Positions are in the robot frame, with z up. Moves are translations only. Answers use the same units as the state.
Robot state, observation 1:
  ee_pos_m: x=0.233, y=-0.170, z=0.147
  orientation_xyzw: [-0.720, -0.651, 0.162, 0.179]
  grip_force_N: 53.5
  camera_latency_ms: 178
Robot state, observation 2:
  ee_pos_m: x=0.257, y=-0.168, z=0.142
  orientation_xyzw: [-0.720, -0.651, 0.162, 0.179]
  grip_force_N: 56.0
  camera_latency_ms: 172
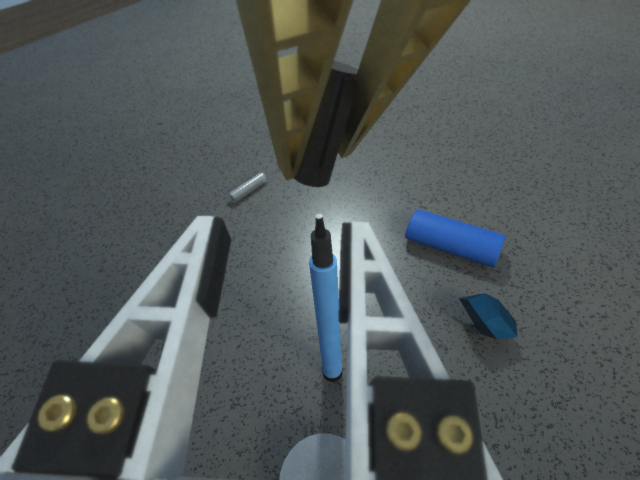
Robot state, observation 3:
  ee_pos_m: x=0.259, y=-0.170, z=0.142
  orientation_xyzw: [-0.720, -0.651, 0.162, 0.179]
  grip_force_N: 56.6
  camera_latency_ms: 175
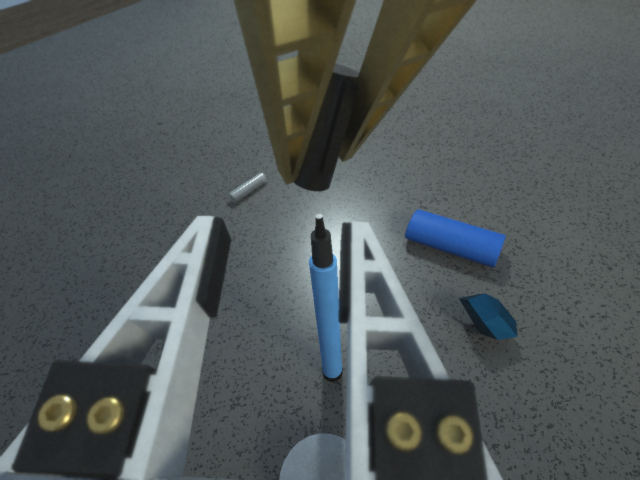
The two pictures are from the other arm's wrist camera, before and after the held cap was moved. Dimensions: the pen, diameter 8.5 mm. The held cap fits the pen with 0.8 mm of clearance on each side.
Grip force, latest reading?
56.6 N
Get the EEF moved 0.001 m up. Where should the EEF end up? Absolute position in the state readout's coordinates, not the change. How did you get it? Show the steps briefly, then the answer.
Now at x=0.259, y=-0.170, z=0.142
Move by x=0.000, y=0.000, z=0.001
x: 0.259 + 0.000 = 0.259
y: -0.170 + 0.000 = -0.170
z: 0.142 + 0.001 = 0.143
Answer: x=0.259, y=-0.170, z=0.143
